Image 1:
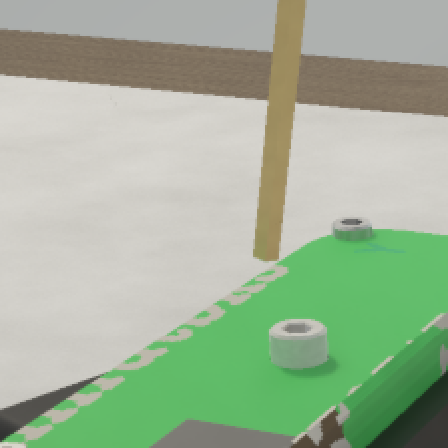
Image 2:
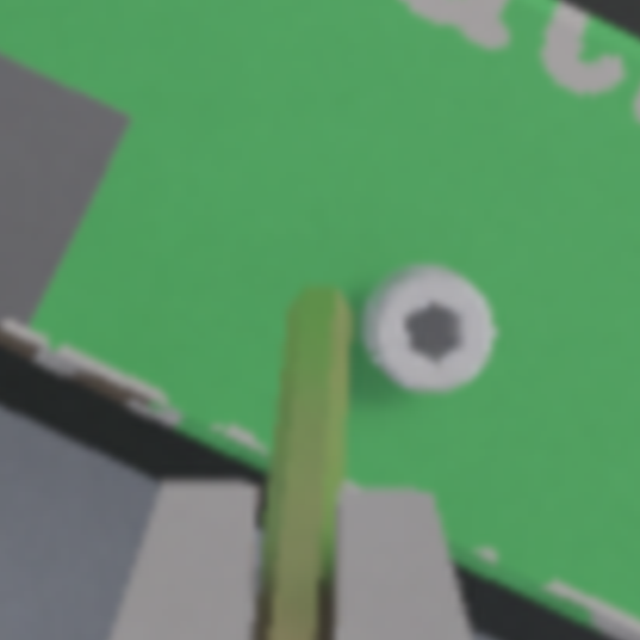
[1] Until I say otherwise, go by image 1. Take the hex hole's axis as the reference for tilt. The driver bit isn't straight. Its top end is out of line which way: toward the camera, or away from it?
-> toward
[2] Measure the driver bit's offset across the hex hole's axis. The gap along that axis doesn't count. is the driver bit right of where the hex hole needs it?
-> no
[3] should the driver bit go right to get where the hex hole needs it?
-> yes
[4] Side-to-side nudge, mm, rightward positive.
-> 3.1 mm
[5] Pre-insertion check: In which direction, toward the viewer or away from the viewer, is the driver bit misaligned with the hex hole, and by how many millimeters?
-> Toward the viewer, 7.6 mm
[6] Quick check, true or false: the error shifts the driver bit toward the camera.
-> True
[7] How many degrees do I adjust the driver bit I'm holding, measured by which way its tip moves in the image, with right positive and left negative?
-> 9°
